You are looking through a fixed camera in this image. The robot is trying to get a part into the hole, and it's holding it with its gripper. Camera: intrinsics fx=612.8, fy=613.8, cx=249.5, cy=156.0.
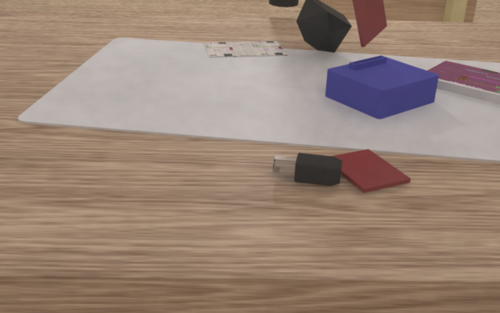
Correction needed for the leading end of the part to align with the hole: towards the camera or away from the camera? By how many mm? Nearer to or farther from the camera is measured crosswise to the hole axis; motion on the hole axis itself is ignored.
Unclear from this view: probably between 5.0 mm towards and 8.0 mm away. A closer look or another angle would help.
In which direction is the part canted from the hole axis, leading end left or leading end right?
right
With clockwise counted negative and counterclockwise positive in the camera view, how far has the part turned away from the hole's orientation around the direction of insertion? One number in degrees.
+9°
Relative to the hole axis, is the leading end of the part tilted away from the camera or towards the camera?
away
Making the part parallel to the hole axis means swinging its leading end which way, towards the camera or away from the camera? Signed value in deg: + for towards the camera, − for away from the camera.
15
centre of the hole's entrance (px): [368, 59]
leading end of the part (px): [374, 36]
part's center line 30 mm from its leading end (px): [369, 5]
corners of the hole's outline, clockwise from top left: [352, 62], [381, 55], [384, 57], [355, 63]
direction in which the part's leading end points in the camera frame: [0.27, 0.76, 0.59]
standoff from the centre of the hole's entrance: 21.0 mm
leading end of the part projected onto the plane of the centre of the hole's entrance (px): [371, 59]
